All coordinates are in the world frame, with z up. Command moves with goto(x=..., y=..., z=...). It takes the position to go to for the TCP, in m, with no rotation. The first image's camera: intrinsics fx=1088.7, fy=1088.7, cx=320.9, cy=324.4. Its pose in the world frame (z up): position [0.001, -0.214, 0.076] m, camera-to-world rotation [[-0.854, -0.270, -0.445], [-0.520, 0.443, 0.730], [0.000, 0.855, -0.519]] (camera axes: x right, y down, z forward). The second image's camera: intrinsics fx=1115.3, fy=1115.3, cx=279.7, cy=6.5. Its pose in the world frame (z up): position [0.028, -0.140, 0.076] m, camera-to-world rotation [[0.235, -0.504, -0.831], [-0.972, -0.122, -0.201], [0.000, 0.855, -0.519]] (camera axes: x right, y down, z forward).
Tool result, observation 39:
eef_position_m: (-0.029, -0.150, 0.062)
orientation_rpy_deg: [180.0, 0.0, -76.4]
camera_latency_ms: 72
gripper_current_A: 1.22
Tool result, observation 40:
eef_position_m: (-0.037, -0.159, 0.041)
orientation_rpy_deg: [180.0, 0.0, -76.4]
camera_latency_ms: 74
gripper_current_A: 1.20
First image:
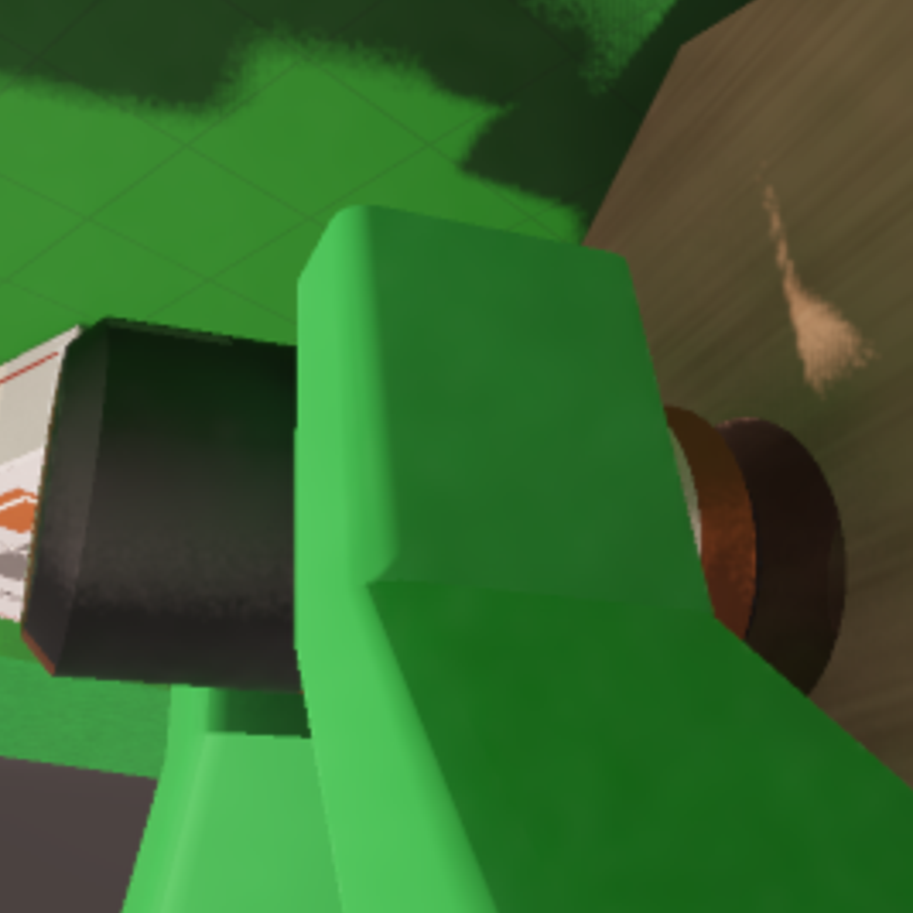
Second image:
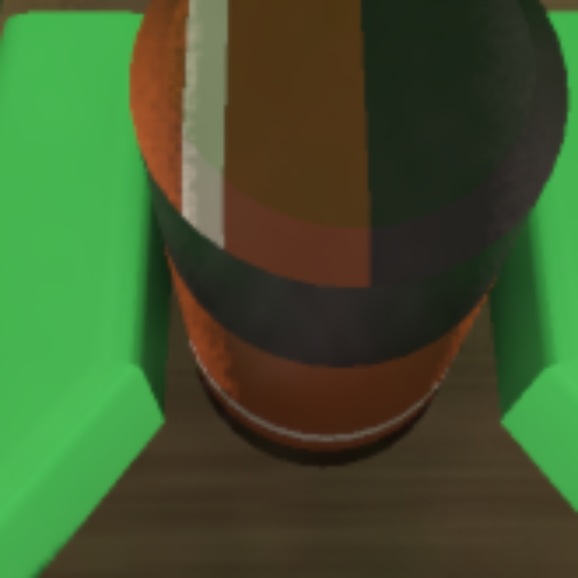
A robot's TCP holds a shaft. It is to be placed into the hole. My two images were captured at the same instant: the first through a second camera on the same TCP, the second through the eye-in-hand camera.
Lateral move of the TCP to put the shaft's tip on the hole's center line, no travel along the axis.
goto(x=-0.037, y=-0.159, z=0.041)
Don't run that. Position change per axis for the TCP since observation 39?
(-0.008, -0.009, -0.021)
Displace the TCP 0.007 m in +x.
goto(x=-0.030, y=-0.159, z=0.041)
